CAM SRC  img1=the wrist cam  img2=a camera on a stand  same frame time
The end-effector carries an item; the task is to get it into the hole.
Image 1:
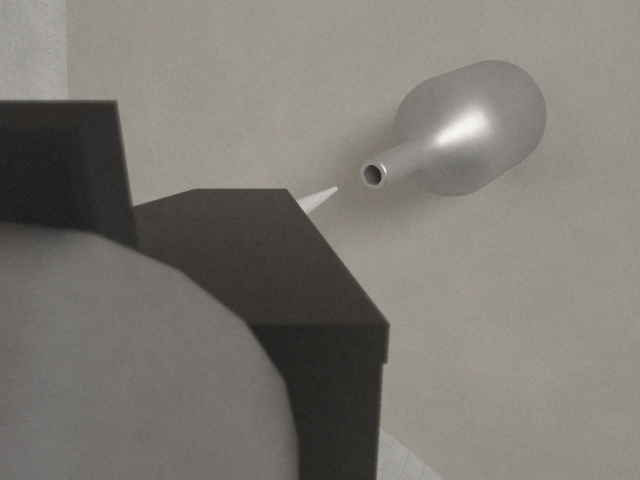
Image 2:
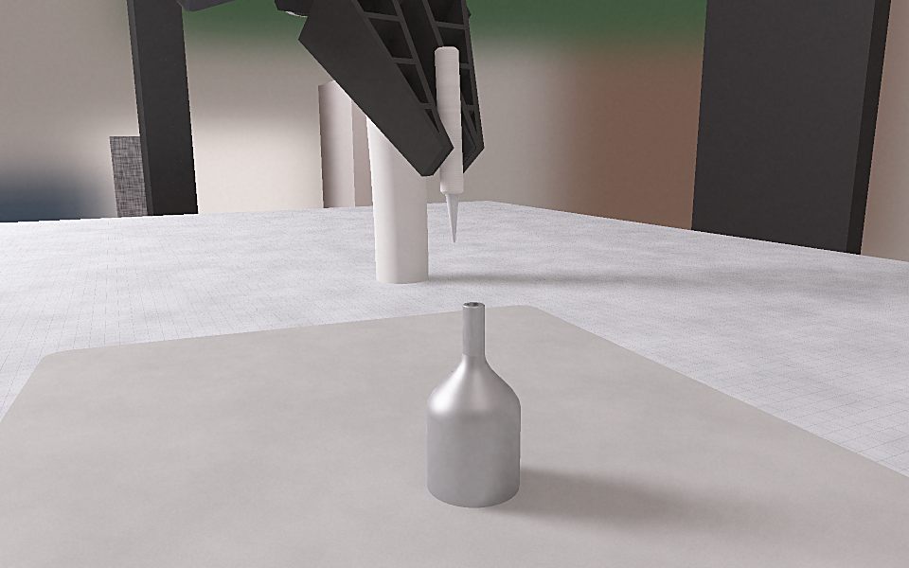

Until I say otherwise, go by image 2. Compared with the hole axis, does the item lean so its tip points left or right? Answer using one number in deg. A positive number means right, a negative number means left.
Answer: 2
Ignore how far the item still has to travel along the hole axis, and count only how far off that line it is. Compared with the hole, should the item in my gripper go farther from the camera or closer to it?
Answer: It should go closer to the camera.
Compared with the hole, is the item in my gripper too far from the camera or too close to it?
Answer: It's too far from the camera.
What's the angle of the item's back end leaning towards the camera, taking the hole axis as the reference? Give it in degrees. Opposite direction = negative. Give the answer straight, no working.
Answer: -3
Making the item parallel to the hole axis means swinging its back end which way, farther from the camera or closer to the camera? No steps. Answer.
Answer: Closer
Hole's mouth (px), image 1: (372, 175)
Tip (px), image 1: (335, 188)
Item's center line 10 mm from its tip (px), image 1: (312, 202)
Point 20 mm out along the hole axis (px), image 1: (329, 196)
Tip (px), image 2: (454, 242)
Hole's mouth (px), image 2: (473, 304)
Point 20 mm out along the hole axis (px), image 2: (473, 256)
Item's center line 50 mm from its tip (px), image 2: (449, 118)
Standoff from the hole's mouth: 25.7 mm
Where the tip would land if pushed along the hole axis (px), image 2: (454, 303)
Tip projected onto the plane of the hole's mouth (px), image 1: (392, 161)
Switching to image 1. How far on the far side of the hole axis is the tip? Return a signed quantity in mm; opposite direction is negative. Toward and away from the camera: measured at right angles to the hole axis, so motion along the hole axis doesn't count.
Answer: -8.1
